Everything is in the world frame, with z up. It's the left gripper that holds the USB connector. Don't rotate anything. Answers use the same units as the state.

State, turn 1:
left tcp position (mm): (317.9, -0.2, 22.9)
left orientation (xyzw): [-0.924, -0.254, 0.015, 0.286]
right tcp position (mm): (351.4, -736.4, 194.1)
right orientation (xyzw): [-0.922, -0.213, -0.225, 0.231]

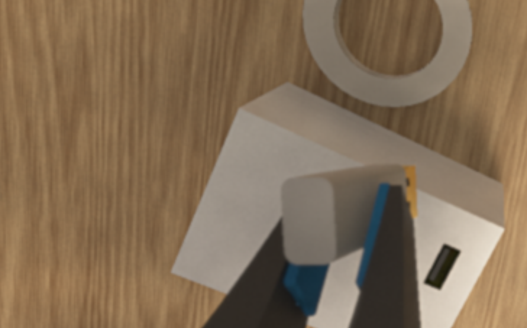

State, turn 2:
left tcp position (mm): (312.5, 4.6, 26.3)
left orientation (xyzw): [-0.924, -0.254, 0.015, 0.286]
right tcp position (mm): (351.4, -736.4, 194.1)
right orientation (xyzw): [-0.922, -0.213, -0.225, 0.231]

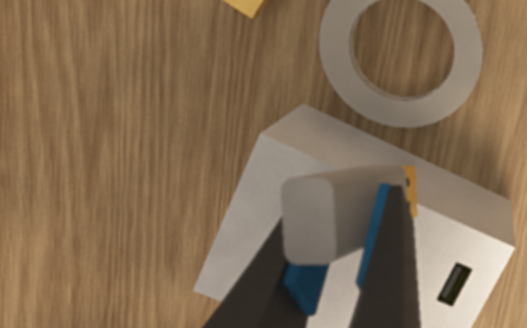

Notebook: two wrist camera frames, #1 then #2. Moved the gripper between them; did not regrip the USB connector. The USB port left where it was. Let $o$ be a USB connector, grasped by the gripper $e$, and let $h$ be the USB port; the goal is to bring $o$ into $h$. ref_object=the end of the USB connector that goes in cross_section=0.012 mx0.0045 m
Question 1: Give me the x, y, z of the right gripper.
(351.4, -736.4, 194.1)
